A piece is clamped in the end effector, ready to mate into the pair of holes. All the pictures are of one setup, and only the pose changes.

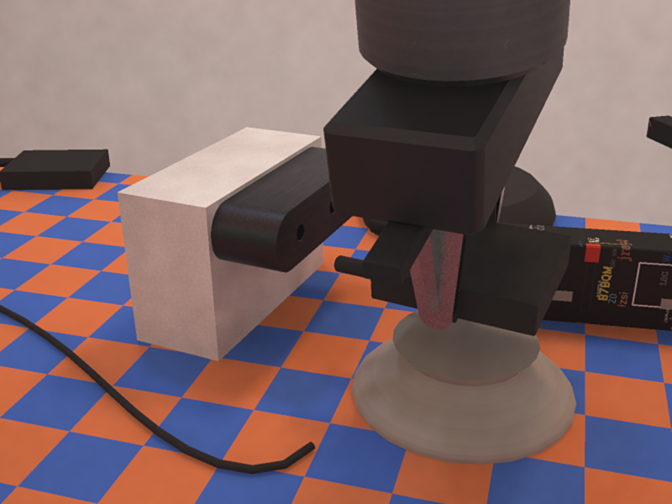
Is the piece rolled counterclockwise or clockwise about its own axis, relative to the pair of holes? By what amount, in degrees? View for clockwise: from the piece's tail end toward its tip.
8 degrees counterclockwise
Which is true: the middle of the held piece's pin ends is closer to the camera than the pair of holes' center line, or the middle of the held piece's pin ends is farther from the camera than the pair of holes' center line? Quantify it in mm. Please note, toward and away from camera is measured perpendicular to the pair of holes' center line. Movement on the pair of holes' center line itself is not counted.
10 mm closer
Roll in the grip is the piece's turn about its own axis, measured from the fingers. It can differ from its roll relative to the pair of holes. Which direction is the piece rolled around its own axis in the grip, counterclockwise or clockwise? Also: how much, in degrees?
5 degrees clockwise
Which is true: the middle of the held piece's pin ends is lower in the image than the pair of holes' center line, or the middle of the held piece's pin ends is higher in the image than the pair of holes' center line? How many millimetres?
6 mm lower
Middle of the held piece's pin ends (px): (355, 243)
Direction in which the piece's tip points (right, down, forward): [-0.89, -0.19, 0.42]

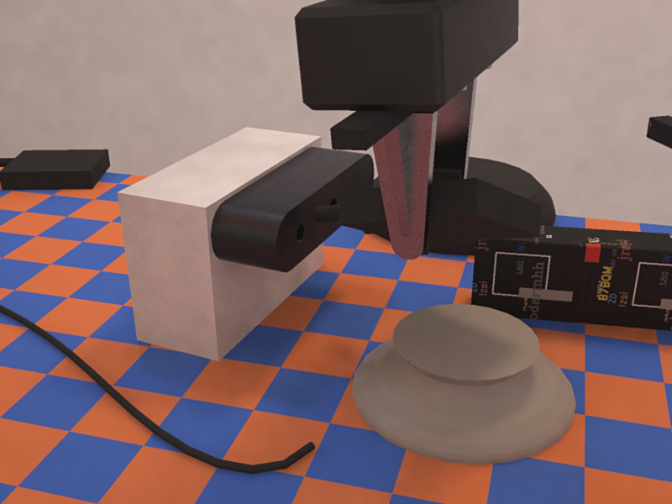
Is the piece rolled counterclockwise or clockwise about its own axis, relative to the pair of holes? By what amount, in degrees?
30 degrees clockwise
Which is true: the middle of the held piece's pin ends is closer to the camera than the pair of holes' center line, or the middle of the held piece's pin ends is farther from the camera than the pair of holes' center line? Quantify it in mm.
4 mm farther
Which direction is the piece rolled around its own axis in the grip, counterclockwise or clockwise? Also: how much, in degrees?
32 degrees clockwise
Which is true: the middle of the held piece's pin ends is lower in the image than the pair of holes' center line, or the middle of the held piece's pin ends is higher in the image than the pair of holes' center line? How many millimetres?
1 mm higher
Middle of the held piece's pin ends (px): (342, 220)
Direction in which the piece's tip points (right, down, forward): [-0.76, 0.03, 0.65]

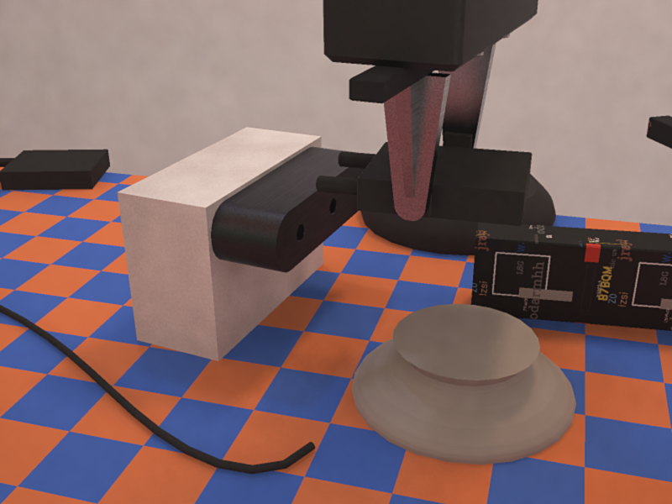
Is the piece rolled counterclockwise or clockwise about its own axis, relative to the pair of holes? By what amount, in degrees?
0 degrees
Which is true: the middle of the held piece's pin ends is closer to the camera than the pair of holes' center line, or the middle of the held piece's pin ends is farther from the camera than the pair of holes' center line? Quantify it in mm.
8 mm closer
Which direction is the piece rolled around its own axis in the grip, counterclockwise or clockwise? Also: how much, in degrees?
0 degrees
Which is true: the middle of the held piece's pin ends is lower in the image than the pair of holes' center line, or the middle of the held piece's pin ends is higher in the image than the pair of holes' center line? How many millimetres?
18 mm higher
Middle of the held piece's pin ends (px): (329, 170)
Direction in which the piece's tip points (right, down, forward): [-0.96, -0.11, 0.25]

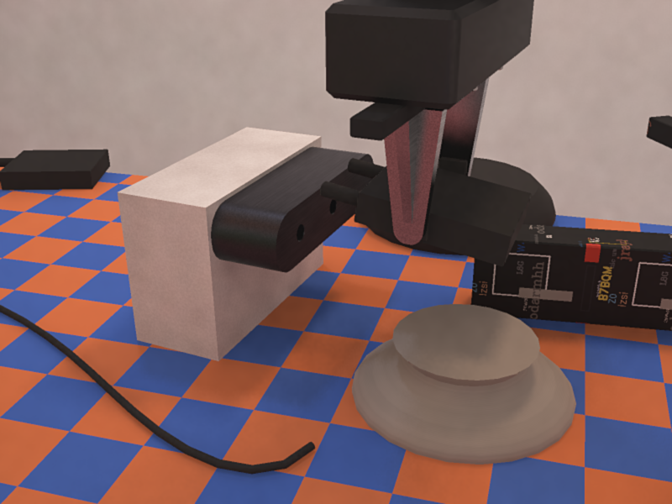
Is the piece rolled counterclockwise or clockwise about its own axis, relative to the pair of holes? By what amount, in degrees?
0 degrees
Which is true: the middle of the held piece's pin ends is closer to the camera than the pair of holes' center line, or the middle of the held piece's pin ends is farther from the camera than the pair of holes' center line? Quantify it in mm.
5 mm farther
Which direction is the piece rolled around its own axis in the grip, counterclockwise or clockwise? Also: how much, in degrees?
0 degrees
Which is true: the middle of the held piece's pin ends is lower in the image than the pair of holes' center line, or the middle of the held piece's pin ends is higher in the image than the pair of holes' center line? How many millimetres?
17 mm higher
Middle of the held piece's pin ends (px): (336, 175)
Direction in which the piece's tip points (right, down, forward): [-0.92, -0.29, 0.27]

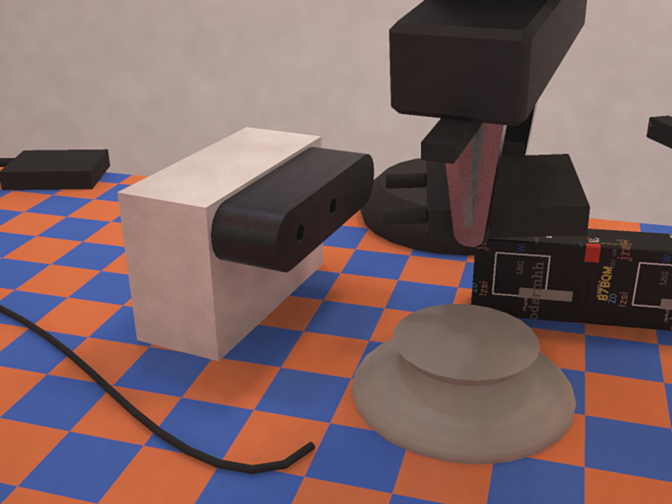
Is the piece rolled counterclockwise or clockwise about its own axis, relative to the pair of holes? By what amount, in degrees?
7 degrees counterclockwise
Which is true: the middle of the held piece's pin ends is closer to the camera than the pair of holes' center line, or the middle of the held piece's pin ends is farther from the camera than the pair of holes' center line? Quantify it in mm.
8 mm farther
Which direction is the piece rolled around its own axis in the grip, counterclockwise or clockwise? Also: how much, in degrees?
0 degrees
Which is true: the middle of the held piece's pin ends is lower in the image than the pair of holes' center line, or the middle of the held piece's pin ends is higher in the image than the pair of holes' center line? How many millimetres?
12 mm higher
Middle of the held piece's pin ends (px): (384, 198)
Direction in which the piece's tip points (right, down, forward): [-0.99, 0.02, 0.11]

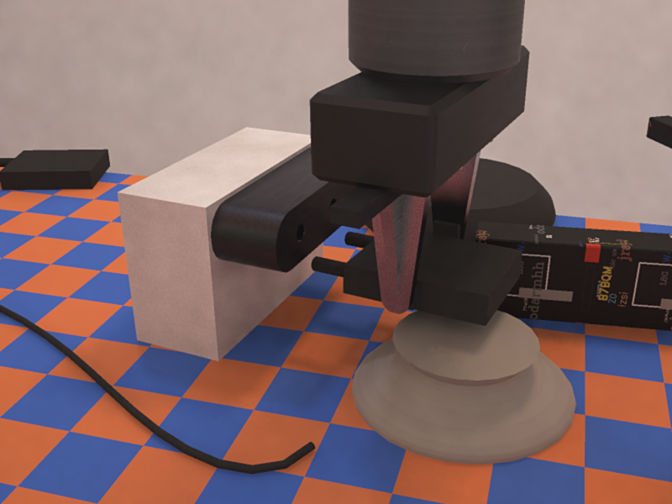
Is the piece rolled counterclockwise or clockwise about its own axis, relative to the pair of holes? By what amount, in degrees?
1 degree clockwise
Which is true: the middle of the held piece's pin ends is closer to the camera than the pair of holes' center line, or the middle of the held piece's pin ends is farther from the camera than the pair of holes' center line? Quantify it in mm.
16 mm farther
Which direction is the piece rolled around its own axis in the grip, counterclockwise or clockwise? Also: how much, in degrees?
2 degrees clockwise
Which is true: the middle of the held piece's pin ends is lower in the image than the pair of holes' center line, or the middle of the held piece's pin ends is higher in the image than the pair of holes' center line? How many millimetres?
11 mm lower
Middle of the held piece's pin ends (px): (331, 250)
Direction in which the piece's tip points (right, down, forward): [-0.89, -0.18, 0.42]
